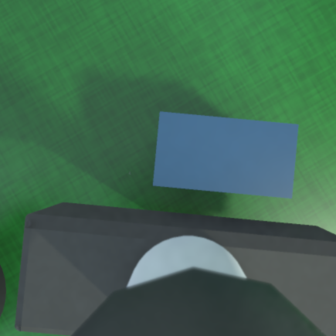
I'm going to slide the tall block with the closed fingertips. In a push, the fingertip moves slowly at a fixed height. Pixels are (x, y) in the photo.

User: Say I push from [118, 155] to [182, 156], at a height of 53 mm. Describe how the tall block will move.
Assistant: It slides along with almost no turn.
